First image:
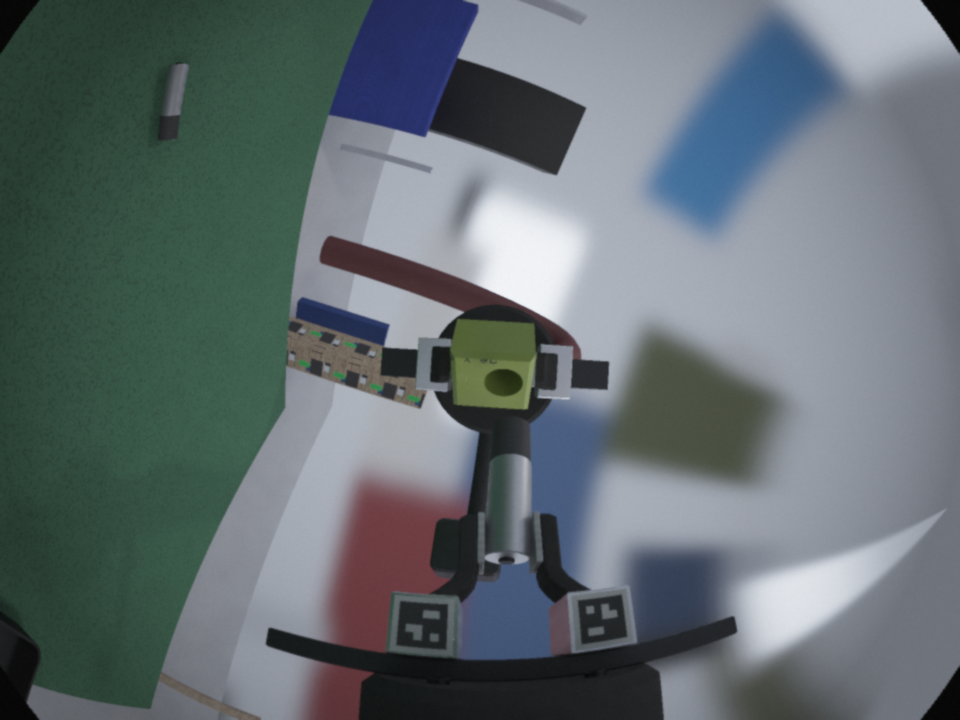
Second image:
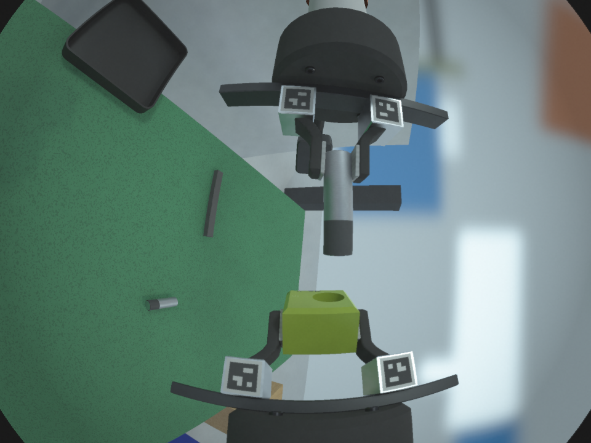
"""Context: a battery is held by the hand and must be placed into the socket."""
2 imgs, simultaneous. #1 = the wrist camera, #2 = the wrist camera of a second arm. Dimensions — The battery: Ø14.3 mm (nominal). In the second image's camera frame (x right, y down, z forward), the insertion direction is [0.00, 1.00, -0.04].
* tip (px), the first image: (511, 427)
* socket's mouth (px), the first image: (503, 383)
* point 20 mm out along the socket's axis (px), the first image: (501, 421)
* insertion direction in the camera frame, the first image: [0.08, -0.66, 0.75]
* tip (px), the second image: (337, 254)
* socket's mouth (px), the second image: (328, 297)
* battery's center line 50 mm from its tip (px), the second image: (337, 154)
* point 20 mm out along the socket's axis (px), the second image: (329, 258)
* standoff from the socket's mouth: 22 mm
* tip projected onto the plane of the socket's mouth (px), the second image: (336, 297)
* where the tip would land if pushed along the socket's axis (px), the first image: (512, 386)

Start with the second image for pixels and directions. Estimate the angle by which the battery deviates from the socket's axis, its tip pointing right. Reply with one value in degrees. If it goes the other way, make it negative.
0

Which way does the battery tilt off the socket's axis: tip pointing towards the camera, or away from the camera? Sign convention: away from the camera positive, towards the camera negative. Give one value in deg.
0
